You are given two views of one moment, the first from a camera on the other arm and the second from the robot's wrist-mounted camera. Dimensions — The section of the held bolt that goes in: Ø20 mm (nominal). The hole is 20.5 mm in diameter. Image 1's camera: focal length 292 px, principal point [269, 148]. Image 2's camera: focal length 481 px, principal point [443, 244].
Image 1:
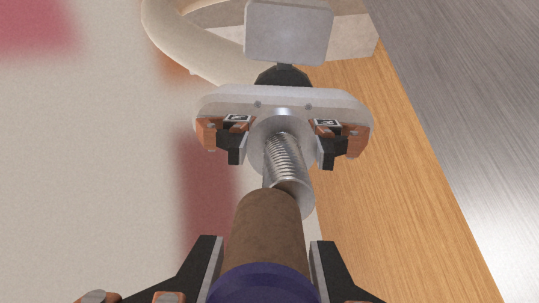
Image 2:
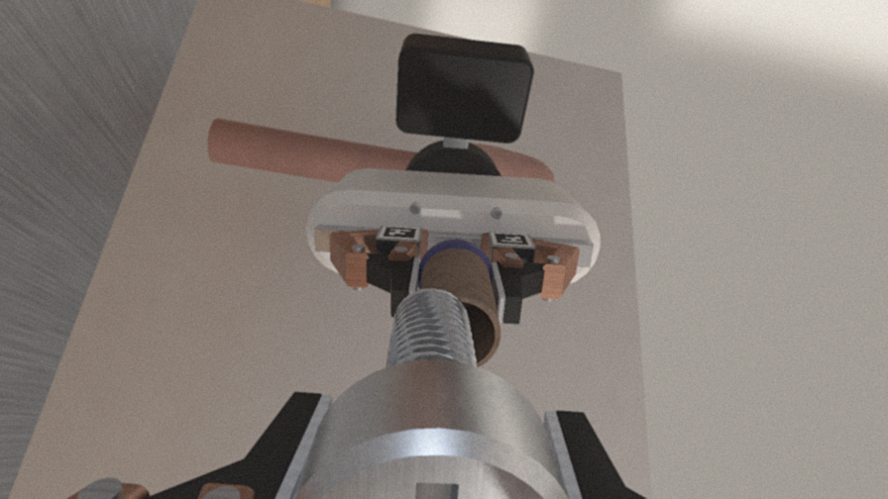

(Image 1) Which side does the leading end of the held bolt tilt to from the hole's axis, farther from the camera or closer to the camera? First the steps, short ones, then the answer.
Leading end at [289, 202]
50 mm back along its center line: [282, 151]
If it were straight, that would be at [284, 155]
The difference has a component of 4.3 px closer to the camera
At about 1.8 px/mm, that's 4.3 / 1.8 = 2.4 mm
Its tail end leans asin(2.4 / 50) = 3° that way, so its leading end points farther from the camera
Answer: Farther

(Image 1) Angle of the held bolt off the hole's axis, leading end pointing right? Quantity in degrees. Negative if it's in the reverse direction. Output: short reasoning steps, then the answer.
Leading end at [289, 202]
50 mm back along its center line: [282, 151]
If it were straight, that would be at [284, 155]
The difference has a component of 2.6 px left
At about 1.91 px/mm, that's 2.6 / 1.91 = 1.4 mm
Its tail end leans asin(1.4 / 50) = 2° that way, so its leading end points right
Answer: +2

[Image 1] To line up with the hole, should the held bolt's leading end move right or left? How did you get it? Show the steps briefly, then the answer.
Leading end at [289, 202], hole at [267, 216]
Gap along the axis ≈ 1.9 mm
Pushed straight in, it lands at [289, 205]
Its miss has a component of 21.6 px right
Scale that way ≈ 2.79 px/mm
Offset = 21.6 / 2.79 = 7.7 mm
Answer: Left

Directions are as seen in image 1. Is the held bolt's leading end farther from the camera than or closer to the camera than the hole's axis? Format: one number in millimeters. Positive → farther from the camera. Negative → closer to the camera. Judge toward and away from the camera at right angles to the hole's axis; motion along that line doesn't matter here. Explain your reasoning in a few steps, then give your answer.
Image 1: leading end at [289, 202], hole at [267, 216]
Image 2: leading end at [431, 321], hole at [457, 335]
Let g be the gap along the axis, d the offset away from image 1's camera, and s the offset to the right in image 1
s ≈ 7.7 mm
In image 1 it looks 5.2 mm out along the axis: 0.53 g - 0.85 d + 0.06 s = 5.2
In image 2 it looks -4.0 mm out along the axis: 0.5 g + 0.86 d - 0.15 s = -4.0
Solving: g = 1.9 mm, d = -4.4 mm
Answer: -4.4

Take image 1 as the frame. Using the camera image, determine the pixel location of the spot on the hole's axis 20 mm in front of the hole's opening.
[269, 191]

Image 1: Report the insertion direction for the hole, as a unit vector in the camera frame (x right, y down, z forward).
[-0.02, 0.32, -0.95]

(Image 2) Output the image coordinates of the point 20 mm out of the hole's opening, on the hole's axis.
[459, 379]

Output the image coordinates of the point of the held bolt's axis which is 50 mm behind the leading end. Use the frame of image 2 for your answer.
[431, 453]

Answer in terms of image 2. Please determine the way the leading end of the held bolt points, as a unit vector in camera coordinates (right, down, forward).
[-0.03, -0.28, 0.96]

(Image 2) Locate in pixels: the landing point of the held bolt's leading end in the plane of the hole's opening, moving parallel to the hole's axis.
[431, 317]

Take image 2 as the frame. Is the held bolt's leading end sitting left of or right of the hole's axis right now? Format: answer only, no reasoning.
Left

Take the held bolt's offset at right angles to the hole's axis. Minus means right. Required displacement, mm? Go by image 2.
-7.2 mm
